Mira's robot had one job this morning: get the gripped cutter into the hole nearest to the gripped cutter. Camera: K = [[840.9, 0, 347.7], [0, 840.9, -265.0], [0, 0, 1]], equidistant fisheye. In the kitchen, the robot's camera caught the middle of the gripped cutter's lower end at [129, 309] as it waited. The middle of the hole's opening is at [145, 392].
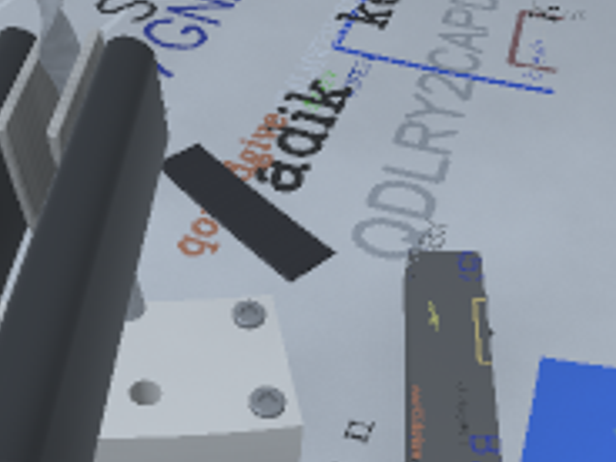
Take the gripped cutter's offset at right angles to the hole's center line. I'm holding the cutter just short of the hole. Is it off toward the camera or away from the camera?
It's off away from the camera.

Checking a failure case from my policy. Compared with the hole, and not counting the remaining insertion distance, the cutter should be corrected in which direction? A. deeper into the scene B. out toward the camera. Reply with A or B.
B

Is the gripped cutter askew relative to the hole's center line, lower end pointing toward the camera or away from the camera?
Away

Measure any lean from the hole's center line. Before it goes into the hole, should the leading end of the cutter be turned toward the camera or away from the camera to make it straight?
toward

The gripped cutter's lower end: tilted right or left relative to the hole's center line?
Right

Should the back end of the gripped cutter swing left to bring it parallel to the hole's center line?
No
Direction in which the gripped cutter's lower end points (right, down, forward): [0.00, 0.95, 0.30]
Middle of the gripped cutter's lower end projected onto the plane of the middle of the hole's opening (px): [141, 387]
